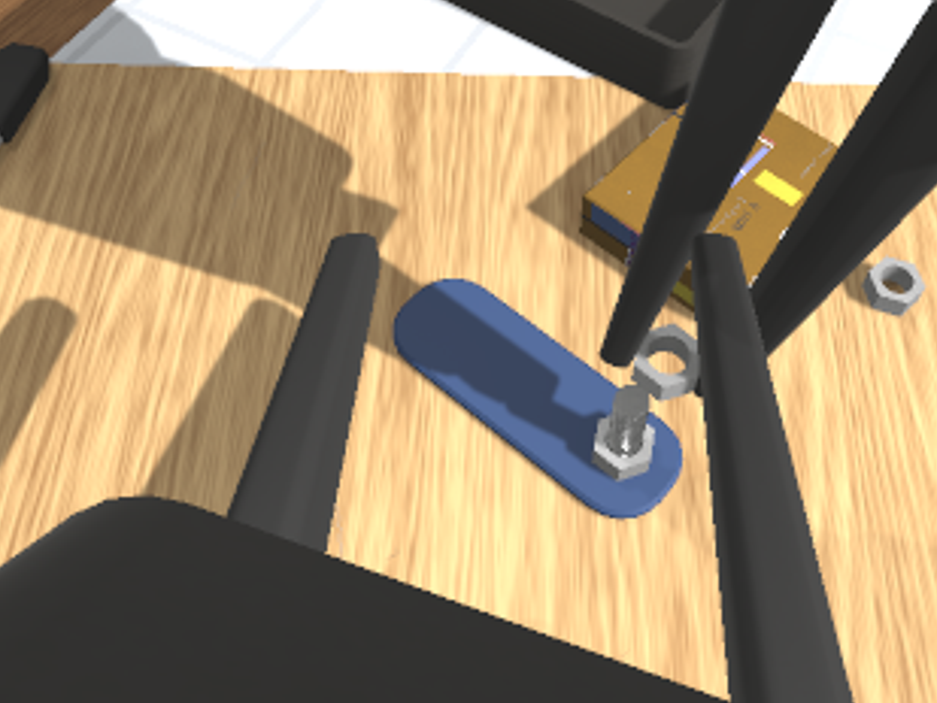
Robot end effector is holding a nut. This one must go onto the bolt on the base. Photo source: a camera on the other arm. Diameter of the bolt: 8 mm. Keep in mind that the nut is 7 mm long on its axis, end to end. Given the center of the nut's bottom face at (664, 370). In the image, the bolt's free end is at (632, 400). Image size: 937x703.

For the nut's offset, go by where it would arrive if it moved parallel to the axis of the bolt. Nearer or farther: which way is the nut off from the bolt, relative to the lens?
Farther
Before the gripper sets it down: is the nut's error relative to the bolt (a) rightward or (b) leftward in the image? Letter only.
a
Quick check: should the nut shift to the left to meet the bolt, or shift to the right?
It should shift to the left.
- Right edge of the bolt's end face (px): (650, 404)
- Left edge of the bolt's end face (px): (614, 395)
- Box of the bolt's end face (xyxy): [614, 383, 650, 416]
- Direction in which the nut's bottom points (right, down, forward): [-0.05, 0.55, 0.84]
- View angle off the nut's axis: 28°
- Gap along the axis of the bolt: 9.4 mm
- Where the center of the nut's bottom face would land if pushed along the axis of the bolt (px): (659, 392)
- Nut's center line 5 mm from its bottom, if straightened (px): (667, 358)
